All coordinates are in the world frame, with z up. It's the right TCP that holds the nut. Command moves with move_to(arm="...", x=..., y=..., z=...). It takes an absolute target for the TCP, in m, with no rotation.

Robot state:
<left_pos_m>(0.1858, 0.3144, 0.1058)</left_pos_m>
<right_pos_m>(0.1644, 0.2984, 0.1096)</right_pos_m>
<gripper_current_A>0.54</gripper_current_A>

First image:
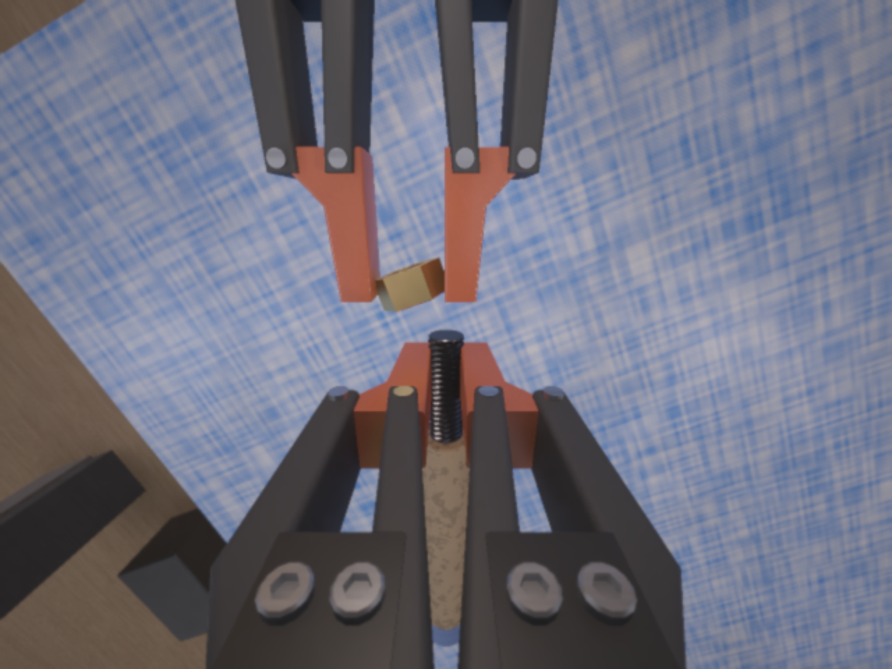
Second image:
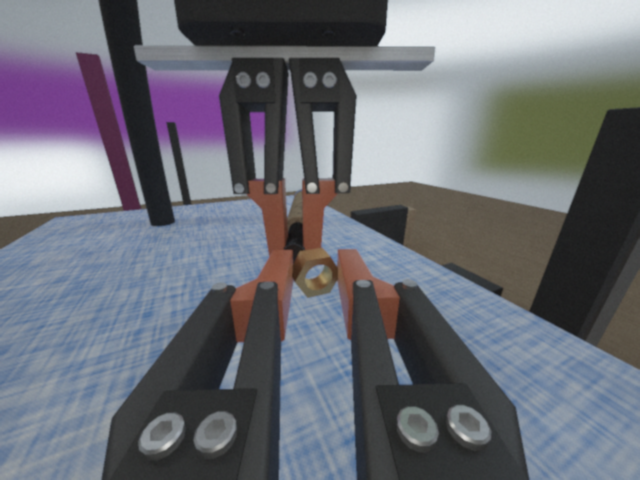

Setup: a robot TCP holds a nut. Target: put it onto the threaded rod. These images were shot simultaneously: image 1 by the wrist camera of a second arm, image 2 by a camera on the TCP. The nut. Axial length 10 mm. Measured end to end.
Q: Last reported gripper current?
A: 0.54 A
